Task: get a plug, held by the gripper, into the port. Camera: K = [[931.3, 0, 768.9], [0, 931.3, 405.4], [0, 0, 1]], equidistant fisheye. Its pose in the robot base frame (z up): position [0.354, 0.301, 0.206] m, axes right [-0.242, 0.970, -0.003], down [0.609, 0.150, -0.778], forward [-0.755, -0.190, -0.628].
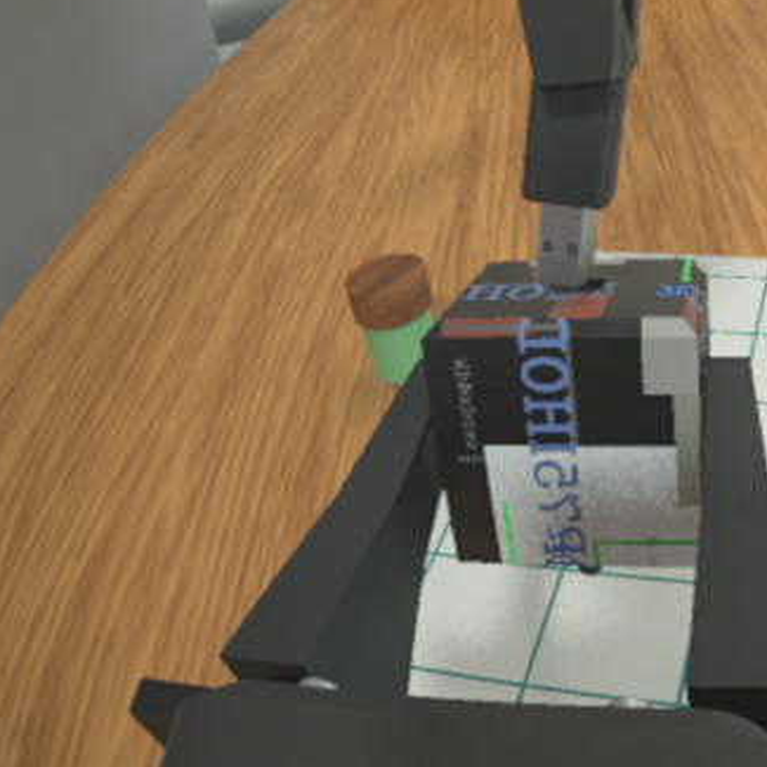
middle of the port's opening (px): [577, 286]
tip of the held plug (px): [561, 278]
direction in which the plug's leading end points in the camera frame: [-0.16, 0.89, 0.43]
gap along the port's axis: 6.6 mm
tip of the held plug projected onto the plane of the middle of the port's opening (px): [564, 320]
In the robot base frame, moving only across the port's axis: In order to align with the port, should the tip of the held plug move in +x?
no
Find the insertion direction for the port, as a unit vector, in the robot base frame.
[0.23, 0.05, -0.97]
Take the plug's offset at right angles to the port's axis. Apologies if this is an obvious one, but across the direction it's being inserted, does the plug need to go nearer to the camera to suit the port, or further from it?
further
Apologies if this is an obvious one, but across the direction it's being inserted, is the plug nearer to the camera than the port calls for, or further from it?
nearer
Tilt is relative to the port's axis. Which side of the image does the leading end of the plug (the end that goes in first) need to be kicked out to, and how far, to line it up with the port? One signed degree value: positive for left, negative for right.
-8°
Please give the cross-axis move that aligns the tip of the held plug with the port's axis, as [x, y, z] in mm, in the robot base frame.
[-15.1, -5.1, -3.8]
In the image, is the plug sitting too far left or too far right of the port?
Left
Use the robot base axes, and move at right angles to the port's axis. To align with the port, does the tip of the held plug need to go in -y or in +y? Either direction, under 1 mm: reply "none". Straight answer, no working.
-y
